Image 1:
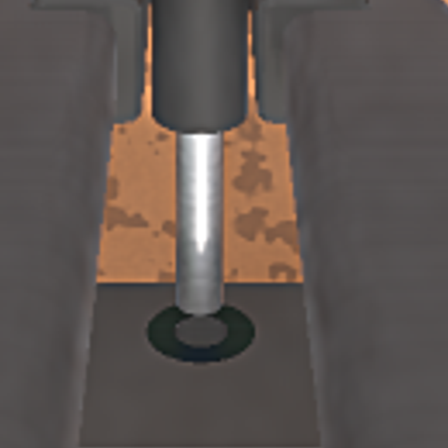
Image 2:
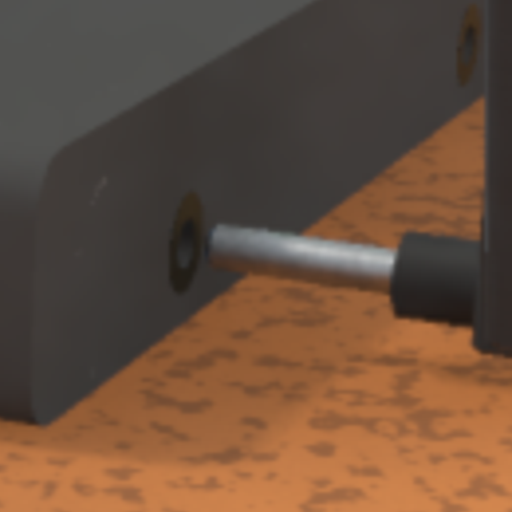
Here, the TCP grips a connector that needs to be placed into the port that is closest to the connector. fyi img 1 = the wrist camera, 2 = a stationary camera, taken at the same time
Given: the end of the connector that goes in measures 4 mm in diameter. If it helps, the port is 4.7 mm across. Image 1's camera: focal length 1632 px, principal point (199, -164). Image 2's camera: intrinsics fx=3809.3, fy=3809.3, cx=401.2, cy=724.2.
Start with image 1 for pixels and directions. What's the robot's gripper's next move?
It's lined up and straight, so slide it straight in.
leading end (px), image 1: (199, 308)
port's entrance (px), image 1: (200, 331)
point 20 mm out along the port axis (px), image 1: (200, 116)
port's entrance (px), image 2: (186, 243)
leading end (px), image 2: (210, 245)
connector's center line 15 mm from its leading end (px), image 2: (370, 269)
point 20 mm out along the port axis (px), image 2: (399, 274)
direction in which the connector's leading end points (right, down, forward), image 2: [-0.96, -0.17, 0.23]
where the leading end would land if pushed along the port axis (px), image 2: (186, 242)
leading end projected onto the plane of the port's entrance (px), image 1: (199, 331)
